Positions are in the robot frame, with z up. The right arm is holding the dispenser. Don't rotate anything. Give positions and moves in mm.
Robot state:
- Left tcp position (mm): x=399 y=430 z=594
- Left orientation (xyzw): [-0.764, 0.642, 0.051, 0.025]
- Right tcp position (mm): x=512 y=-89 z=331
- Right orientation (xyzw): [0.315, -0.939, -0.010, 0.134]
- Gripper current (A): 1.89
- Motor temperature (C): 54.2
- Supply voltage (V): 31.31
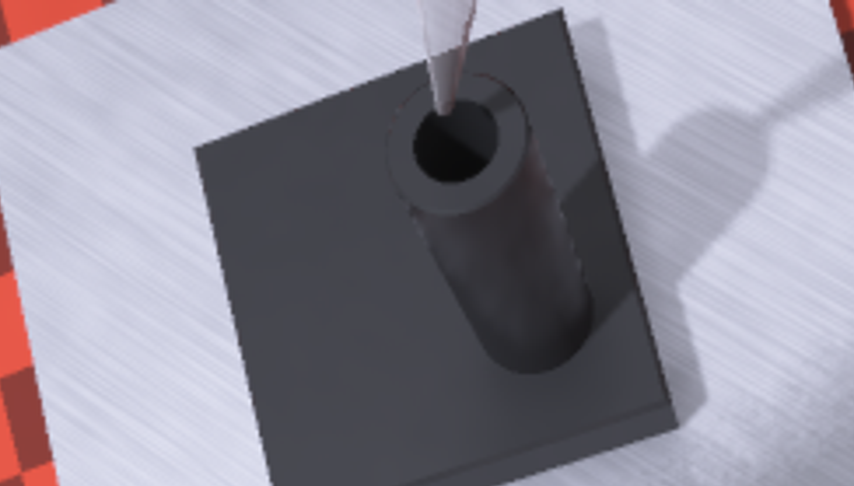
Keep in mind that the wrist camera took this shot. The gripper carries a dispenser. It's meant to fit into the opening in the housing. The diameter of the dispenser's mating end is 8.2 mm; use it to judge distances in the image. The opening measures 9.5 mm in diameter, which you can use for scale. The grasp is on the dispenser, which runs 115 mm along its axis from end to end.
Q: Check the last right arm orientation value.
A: [0.315, -0.939, -0.010, 0.134]
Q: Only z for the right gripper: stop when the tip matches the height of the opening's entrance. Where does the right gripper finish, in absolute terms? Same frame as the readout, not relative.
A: x=512 y=-89 z=325
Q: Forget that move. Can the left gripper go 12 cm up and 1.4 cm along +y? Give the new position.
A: x=399 y=444 z=714
